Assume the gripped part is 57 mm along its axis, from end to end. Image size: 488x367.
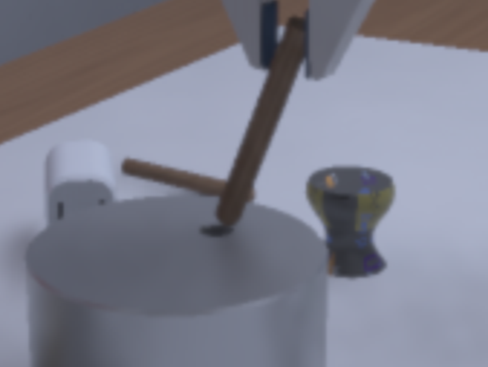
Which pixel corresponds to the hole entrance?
(216, 230)

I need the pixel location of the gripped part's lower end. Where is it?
(224, 222)

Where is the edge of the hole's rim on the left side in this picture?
(199, 230)

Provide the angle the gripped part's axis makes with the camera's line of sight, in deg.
54.9°

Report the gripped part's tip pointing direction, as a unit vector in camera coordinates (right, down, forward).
[-0.28, 0.81, 0.52]

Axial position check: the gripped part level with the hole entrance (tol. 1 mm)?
Yes

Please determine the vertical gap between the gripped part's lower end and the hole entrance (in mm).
0.5 mm

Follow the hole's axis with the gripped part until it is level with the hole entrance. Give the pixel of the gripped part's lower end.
(224, 224)

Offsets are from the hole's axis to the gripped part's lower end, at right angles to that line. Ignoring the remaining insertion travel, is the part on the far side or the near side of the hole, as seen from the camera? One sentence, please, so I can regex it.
It is on the far side.

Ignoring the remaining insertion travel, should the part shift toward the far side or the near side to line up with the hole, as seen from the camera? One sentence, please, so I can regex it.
It should shift toward the near side.

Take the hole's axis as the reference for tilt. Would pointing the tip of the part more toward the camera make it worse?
No

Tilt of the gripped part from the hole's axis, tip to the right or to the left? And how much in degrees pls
Left, 17.5°
